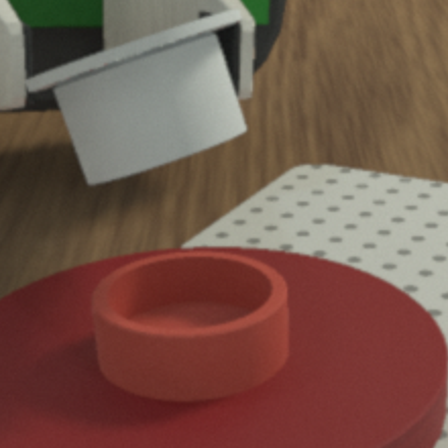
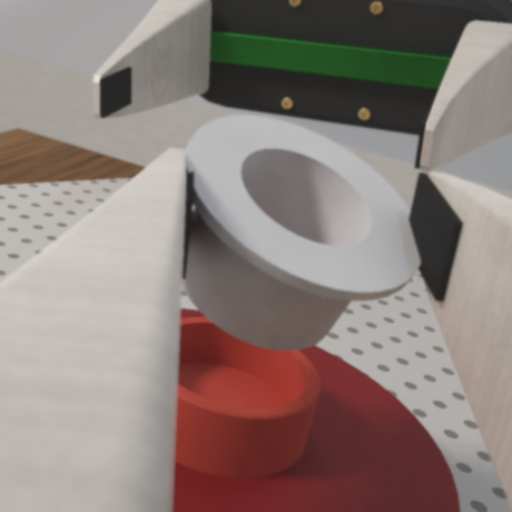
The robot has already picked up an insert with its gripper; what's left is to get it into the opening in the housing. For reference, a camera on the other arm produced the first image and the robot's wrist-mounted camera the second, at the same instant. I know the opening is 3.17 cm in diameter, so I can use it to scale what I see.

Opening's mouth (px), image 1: (189, 290)
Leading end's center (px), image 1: (167, 156)
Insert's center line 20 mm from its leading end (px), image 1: (131, 51)
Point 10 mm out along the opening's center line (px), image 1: (186, 242)
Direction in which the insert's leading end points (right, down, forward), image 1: [0.31, 0.91, 0.27]
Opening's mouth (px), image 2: (231, 361)
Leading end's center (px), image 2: (256, 280)
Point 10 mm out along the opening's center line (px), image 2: (241, 317)
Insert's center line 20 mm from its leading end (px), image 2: (304, 198)
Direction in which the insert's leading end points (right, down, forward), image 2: [-0.36, 0.74, 0.57]
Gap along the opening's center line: 23.2 mm
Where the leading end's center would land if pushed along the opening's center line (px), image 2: (229, 390)
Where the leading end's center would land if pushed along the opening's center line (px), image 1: (175, 268)

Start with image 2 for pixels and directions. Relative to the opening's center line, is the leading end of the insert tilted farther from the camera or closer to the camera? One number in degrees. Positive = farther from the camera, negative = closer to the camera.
17

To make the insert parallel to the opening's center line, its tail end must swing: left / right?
Left

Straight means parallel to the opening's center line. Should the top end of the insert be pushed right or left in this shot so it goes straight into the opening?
Left.

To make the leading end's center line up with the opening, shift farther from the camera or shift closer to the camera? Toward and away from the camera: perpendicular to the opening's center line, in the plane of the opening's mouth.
Farther

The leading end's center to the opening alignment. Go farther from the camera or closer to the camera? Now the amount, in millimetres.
Farther, 10.8 mm

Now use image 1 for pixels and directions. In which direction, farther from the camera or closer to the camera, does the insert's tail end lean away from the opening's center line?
Farther

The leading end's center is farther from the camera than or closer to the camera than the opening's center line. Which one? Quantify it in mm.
Farther, 10.6 mm
